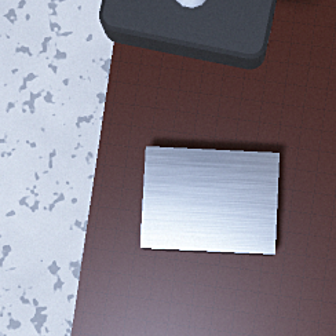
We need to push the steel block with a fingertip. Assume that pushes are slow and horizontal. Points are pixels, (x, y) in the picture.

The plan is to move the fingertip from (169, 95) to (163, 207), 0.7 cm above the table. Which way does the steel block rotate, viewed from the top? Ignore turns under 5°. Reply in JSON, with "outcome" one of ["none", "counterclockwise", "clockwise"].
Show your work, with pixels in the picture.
In the picture, it goes mostly down.
The center of mass is at (210, 202).
The push's line passes left of the center of mass.
Pushing down, left of the center of mass, turns it counterclockwise.
Answer: {"outcome": "counterclockwise"}
